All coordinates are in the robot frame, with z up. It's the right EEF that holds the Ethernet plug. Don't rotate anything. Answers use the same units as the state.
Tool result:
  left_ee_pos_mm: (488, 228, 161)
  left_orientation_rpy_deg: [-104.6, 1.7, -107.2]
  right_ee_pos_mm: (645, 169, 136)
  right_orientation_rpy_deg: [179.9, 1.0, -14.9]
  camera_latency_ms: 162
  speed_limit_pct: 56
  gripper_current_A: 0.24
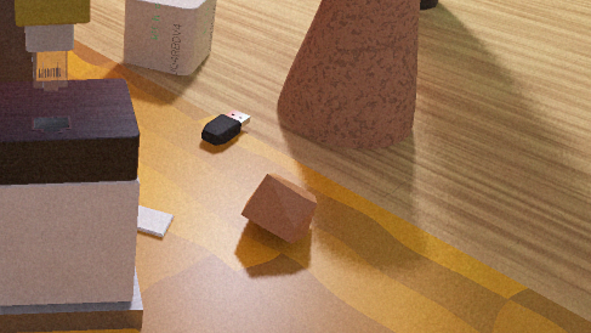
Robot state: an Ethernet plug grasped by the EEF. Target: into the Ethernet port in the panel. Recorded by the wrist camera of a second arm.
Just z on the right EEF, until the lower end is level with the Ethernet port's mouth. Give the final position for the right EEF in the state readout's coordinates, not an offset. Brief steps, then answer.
Now at (645, 169, 136)
Move by (0, 0, -16)
x: 645 + 0 = 645
y: 169 + 0 = 169
z: 136 - 16 = 120
=> (645, 169, 120)
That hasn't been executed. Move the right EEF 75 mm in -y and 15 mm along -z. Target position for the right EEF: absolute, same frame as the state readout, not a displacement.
(645, 94, 121)
